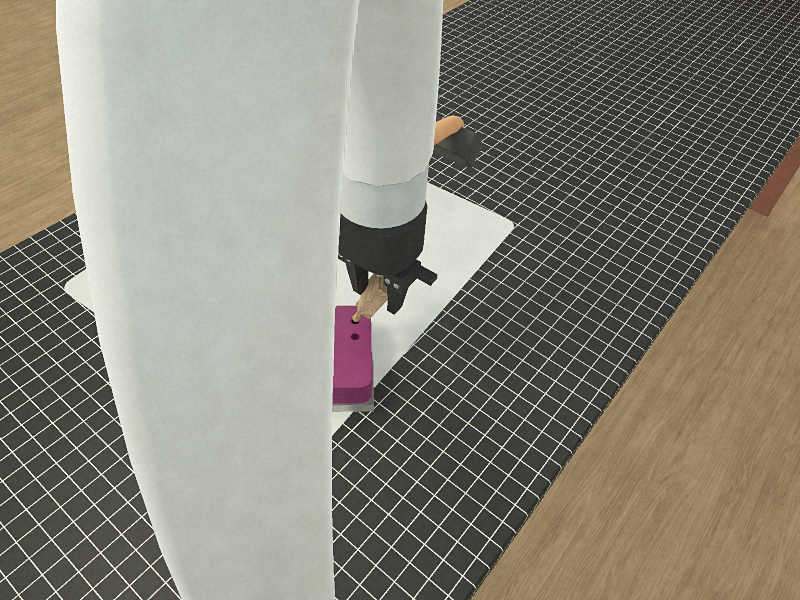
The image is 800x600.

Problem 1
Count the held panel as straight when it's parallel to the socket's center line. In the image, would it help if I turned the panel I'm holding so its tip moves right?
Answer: Yes
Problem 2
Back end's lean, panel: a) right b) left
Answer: a
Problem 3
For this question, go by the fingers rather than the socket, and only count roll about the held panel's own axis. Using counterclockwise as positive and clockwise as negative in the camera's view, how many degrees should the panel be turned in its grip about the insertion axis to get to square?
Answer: -32°
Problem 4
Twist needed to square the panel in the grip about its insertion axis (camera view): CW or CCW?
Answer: CW
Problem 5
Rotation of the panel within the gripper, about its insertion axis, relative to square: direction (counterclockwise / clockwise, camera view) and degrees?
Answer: counterclockwise, 32°
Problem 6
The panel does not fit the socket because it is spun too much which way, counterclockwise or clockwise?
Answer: clockwise
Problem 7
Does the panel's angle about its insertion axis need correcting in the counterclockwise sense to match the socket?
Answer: Yes.
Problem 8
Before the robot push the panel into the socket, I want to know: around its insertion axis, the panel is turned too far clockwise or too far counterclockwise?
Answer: Too far clockwise
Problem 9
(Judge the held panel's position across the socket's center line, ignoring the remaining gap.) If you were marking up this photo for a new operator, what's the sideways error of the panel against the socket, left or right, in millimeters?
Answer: Right, 2 mm
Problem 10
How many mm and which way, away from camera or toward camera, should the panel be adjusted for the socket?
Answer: 8 mm toward the camera.
